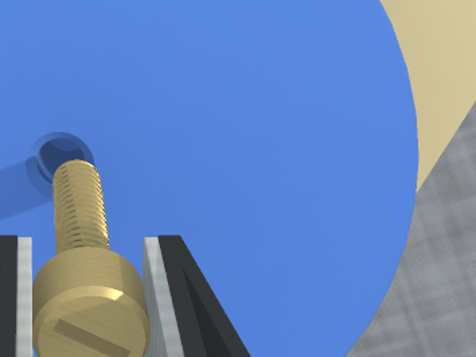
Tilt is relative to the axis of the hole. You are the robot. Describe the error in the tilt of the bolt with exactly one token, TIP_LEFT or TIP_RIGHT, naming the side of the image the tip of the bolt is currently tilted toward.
TIP_LEFT

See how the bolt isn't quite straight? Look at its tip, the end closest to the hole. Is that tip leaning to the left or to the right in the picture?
Left

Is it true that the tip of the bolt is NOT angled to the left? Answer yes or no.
no

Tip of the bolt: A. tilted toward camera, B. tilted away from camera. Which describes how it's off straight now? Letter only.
A

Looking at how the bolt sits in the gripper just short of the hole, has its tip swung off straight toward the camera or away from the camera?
Its tip has swung 11° toward the camera.

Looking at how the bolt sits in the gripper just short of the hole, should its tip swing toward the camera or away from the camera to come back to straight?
Its tip should swing 11° away from the camera.

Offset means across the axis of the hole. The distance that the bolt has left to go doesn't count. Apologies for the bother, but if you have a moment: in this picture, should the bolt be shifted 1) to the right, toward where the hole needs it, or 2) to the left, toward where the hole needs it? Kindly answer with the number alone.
2

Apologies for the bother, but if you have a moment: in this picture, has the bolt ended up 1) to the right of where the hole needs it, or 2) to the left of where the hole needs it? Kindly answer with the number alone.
1
